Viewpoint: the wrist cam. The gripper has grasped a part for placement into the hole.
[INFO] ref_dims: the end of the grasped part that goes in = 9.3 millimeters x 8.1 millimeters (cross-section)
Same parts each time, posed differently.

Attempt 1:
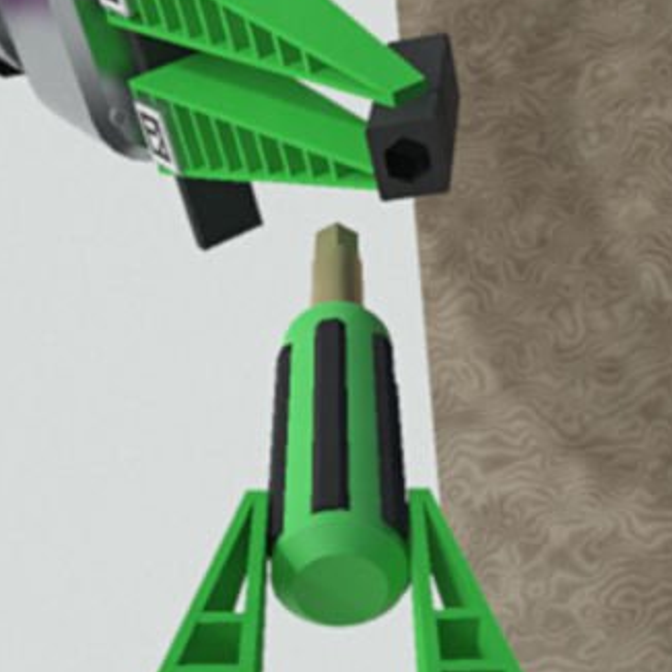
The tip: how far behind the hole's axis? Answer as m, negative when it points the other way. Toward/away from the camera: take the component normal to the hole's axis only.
+0.0164

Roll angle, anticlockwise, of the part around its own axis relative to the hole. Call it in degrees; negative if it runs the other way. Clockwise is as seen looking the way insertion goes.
-13

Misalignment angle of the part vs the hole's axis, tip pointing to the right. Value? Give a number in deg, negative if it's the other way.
-6

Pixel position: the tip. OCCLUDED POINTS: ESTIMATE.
[336, 243]

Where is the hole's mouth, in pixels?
[407, 160]

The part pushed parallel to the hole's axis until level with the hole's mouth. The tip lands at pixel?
[340, 226]

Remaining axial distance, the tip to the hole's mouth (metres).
0.0066 m

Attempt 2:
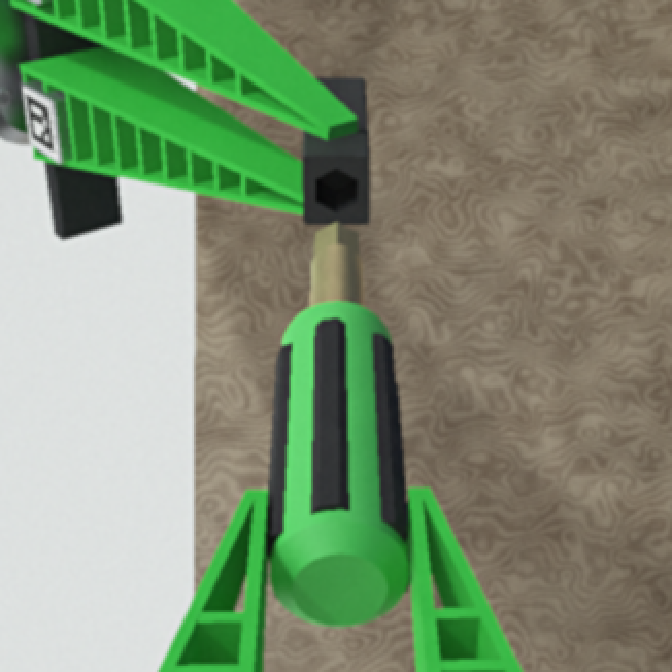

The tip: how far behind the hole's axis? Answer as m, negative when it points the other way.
0.0000

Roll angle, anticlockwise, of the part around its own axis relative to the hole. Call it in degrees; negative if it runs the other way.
0

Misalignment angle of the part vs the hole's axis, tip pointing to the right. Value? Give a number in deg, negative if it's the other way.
0

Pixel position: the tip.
[336, 243]

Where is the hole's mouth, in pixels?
[336, 190]

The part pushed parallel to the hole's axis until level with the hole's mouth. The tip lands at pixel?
[336, 190]

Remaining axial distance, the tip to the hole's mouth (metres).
0.0235 m

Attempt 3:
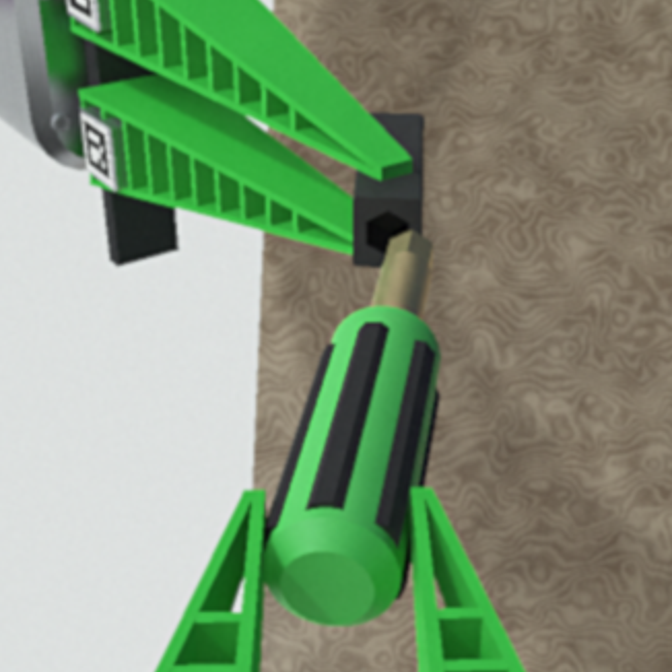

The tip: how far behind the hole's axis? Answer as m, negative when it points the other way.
-0.0018

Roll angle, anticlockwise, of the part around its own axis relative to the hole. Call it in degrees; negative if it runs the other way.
0

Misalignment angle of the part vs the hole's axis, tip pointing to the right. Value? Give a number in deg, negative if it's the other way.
+6

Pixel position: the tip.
[412, 251]

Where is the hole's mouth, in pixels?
[387, 233]

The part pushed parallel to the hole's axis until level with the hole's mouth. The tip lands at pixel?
[412, 226]

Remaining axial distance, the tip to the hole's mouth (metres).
0.0110 m

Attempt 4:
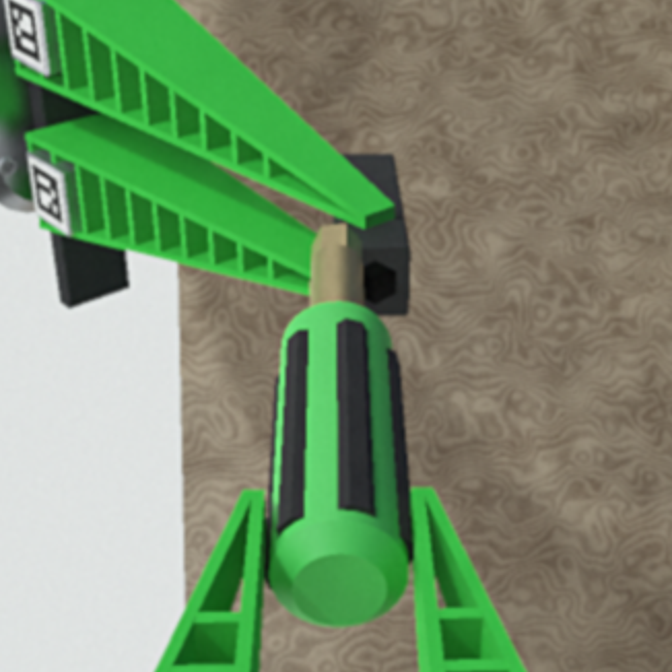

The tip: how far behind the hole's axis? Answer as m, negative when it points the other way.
-0.0103

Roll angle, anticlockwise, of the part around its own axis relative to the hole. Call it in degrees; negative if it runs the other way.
-23

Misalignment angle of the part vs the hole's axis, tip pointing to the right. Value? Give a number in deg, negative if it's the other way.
+2

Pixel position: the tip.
[336, 243]

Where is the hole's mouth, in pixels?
[375, 282]

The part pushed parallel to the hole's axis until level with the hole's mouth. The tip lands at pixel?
[336, 238]

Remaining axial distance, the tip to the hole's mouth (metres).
0.0021 m

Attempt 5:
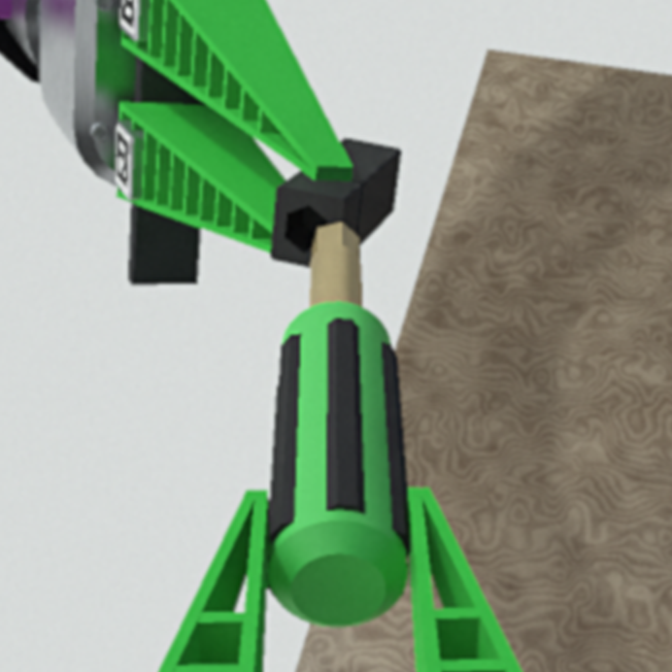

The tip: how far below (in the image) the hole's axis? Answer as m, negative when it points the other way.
+0.0008

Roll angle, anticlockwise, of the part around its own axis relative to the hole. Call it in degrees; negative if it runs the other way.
-9

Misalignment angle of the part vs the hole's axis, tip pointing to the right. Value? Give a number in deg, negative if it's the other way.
-16

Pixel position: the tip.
[335, 243]

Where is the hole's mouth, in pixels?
[306, 229]

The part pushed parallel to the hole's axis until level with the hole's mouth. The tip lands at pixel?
[343, 235]

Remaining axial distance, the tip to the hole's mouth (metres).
0.0050 m
